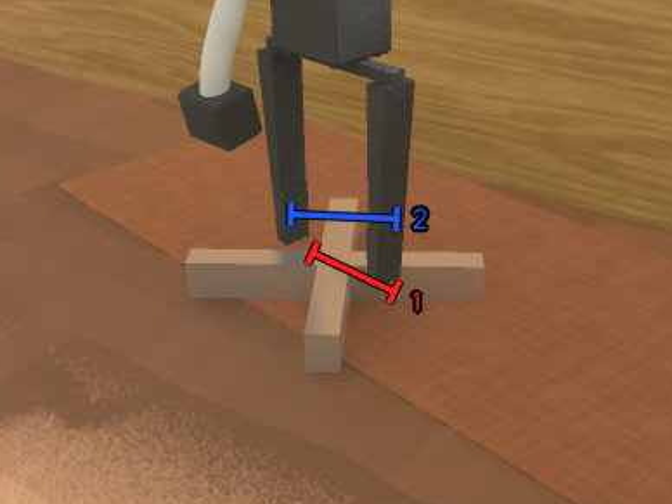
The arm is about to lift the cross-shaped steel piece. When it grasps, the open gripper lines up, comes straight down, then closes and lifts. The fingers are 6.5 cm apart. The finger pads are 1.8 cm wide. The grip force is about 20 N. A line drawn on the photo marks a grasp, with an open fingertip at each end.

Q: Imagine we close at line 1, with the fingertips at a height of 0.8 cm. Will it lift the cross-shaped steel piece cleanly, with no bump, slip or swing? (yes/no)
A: no
